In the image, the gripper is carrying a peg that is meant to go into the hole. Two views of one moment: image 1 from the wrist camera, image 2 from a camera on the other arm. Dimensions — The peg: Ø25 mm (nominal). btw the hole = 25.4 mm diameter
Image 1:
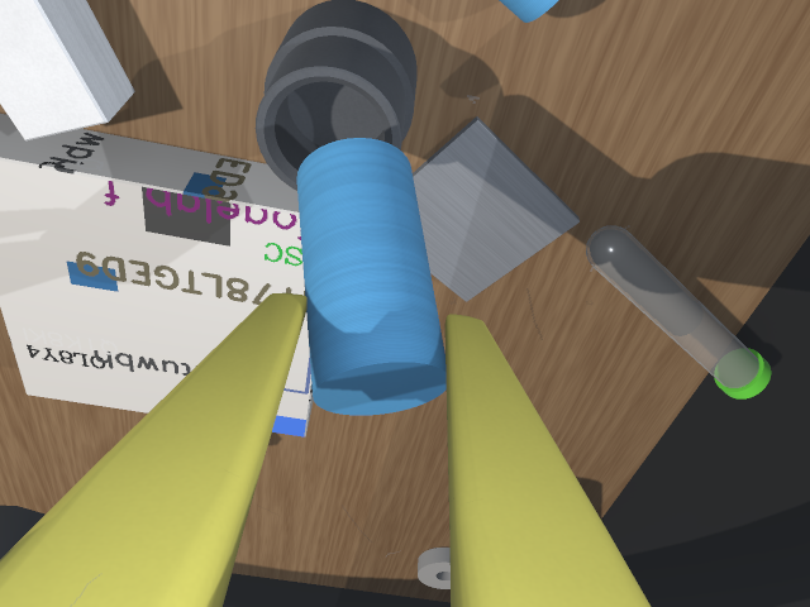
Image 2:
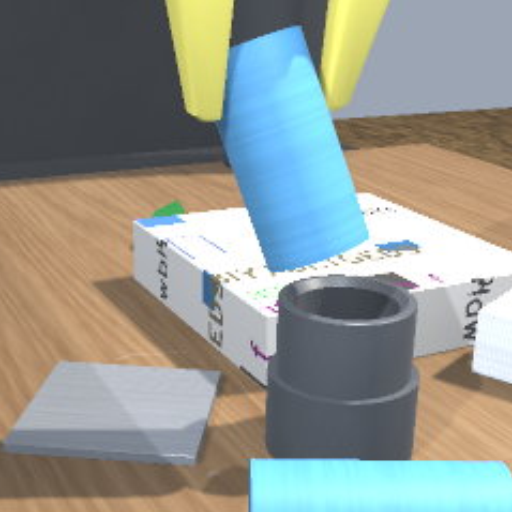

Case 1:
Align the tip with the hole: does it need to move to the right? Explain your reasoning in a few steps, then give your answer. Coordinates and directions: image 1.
Tip at (355, 178), hole at (328, 139)
Gap along the axis ≈ 11.7 mm
Pushed straight in, it lands at (360, 152)
Its miss has a component of 34.5 px to the right
Scale that way ≈ 4.41 px/mm
Offset = 34.5 / 4.41 = 7.8 mm
Answer: no

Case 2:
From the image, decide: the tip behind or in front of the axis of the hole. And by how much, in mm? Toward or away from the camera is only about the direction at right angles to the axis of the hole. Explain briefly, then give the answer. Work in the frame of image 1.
Image 1: tip at (355, 178), hole at (328, 139)
Image 2: tip at (318, 252), hole at (347, 297)
Let g be the gap along the axis, d the offset away from image 1's camera, and s the offset to the right in image 1
s ≈ 7.8 mm
In image 1 it looks 6.1 mm out along the axis: 0.48 g + 0.88 d - 0.05 s = 6.1
In image 2 it looks 10.0 mm out along the axis: 0.94 g + 0.31 d - 0.17 s = 10.0
Solving: g = 11.7 mm, d = 1.0 mm
Answer: 1.0 mm behind

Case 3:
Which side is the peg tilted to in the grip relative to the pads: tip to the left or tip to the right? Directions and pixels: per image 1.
left

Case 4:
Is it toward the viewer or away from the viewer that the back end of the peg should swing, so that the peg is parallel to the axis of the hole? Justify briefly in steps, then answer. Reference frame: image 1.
Tip at (355, 178)
30 mm back along its center line: (370, 297)
If it were straight, that would be at (336, 262)
The difference has a component of 33.4 px away from the viewer
At about 4.06 px/mm, that's 33.4 / 4.06 = 8.2 mm
Its back end leans asin(8.2 / 30) = 16° that way, so its tip points toward the viewer
Answer: toward

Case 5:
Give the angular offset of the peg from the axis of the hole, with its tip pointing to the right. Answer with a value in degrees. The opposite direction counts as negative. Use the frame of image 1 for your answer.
-16

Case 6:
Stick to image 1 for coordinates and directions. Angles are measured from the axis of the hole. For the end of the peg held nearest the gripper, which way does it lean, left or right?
right
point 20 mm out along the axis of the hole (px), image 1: (314, 185)
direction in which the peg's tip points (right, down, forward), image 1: [-0.14, -0.87, 0.48]
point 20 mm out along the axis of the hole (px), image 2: (352, 216)
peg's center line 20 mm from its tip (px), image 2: (290, 171)
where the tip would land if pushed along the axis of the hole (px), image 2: (316, 299)
